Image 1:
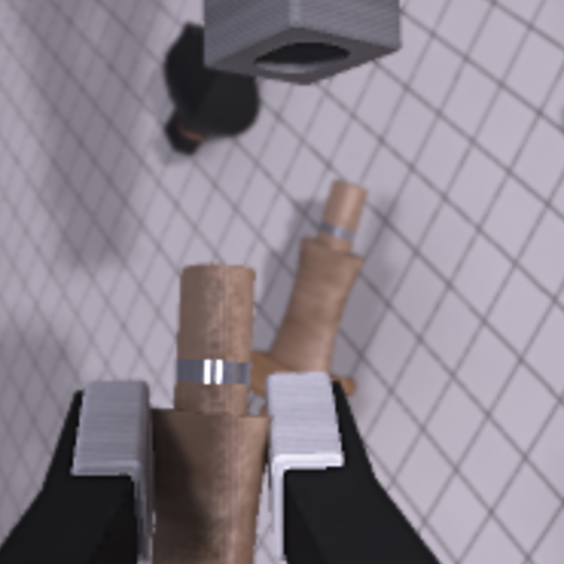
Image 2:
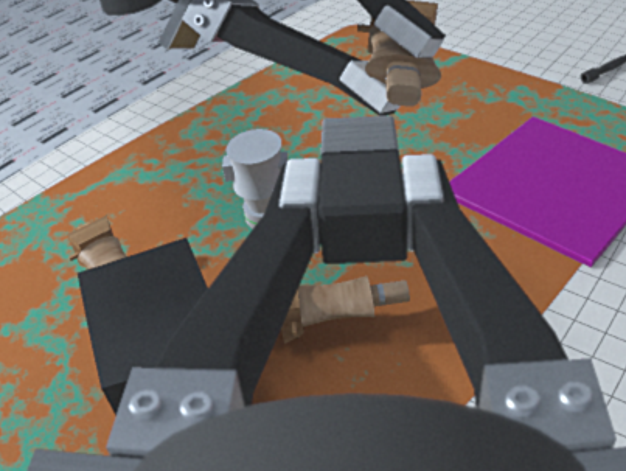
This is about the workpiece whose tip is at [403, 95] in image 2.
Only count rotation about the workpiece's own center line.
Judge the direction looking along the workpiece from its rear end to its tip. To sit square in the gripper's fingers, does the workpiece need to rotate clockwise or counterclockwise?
counterclockwise
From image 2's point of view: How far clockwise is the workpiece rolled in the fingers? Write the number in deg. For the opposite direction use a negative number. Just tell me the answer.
-26
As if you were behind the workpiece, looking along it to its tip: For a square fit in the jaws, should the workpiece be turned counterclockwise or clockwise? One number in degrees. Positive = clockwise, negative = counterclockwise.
-26
